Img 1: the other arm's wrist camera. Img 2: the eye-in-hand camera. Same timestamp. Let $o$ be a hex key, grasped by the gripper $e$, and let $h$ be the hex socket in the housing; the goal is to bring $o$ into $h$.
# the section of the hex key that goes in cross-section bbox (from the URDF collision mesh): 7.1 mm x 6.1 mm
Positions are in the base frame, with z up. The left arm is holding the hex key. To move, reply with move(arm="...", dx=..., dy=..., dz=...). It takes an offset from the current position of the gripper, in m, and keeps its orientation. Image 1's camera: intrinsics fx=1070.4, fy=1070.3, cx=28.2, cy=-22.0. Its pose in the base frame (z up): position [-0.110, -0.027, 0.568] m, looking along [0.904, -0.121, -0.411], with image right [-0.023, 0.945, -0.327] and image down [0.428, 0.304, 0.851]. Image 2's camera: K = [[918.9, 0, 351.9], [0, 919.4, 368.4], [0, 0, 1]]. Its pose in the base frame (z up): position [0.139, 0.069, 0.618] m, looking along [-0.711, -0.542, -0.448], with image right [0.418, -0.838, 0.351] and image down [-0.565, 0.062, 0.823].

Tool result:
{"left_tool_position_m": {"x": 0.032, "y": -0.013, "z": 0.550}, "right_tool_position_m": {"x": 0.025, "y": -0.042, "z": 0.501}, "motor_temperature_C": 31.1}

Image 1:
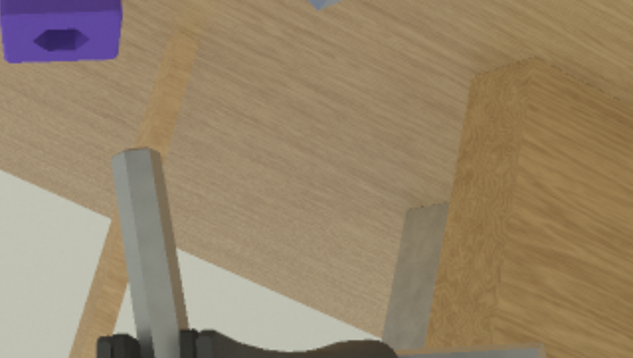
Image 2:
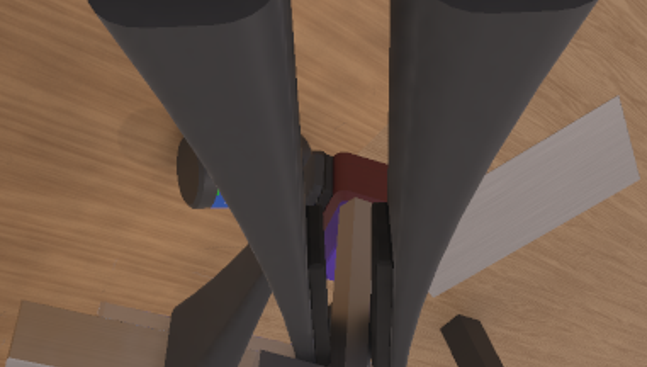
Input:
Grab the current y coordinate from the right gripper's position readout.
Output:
-0.042
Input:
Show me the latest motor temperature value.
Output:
31.1 C
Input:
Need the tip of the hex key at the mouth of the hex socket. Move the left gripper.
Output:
move(arm="left", dx=-0.021, dy=-0.014, dz=-0.005)
